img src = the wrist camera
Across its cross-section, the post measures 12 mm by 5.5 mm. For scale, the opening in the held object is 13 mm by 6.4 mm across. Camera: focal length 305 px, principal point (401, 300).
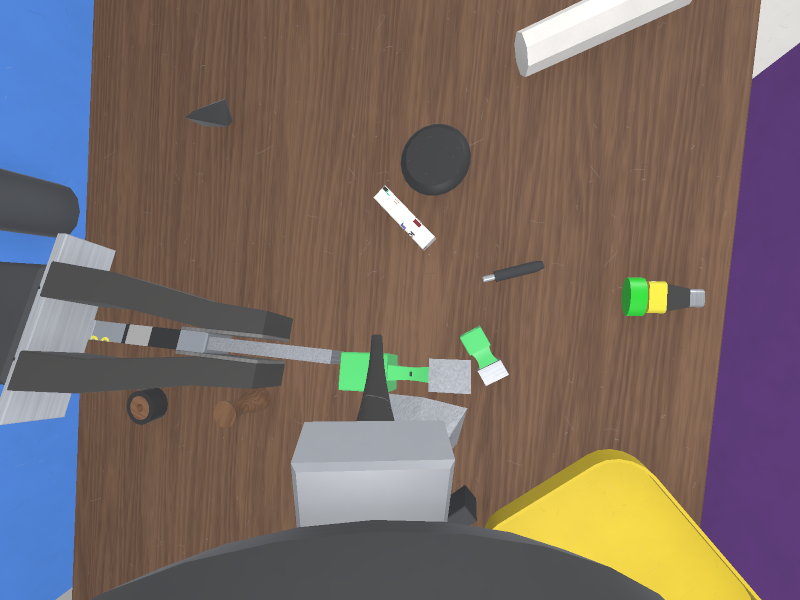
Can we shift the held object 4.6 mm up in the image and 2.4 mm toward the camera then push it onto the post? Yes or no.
No. Swing the held object's back end 4° down in the image, pivoting on its leading end. Then make that move, and slide it straight on.
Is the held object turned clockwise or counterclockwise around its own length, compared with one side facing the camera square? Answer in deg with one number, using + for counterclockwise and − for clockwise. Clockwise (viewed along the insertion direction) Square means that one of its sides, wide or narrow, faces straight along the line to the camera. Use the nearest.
+2
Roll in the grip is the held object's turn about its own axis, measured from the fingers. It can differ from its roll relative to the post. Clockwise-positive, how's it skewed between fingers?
+30°
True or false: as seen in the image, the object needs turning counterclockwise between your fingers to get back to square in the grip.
True
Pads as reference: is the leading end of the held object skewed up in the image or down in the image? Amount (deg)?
Down, 5°
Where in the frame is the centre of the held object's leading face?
(348, 370)
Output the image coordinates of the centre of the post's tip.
(336, 357)
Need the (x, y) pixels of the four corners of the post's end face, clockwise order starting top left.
(332, 349), (343, 351), (341, 364), (330, 363)
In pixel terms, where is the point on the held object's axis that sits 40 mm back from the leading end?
(446, 374)
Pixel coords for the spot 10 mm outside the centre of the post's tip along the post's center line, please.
(360, 359)
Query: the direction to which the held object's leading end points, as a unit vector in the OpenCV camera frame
[-0.98, 0.00, 0.18]
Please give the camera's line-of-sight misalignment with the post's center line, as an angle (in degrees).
68°
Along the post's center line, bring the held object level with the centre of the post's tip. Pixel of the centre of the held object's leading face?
(337, 368)
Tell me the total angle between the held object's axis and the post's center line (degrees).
4°
